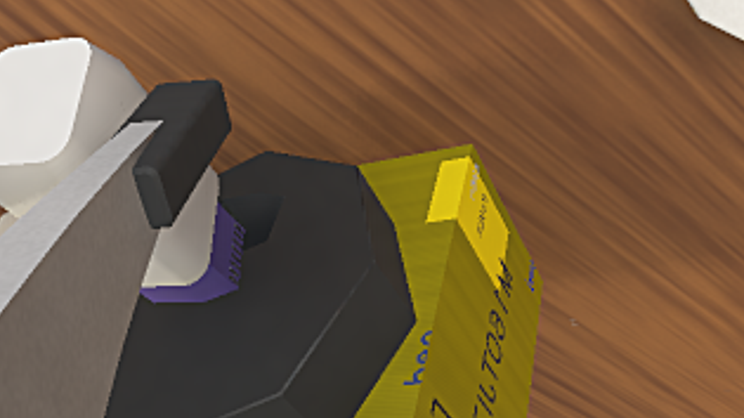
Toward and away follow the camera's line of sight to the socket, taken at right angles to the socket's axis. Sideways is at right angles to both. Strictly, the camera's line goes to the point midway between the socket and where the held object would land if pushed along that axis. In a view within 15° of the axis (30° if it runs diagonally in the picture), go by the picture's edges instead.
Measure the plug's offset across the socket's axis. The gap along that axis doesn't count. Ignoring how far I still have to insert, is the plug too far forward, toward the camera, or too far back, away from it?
It's too far forward.
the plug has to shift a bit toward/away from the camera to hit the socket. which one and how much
away, 7.9 mm
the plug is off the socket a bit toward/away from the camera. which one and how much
toward, 7.9 mm
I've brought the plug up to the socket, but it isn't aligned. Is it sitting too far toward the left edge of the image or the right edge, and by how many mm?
The left edge, 8.9 mm
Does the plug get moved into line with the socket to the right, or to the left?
right
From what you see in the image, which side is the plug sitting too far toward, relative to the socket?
The left
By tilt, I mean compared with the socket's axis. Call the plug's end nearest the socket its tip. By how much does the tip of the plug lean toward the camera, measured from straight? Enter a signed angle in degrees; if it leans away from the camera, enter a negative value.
-24°
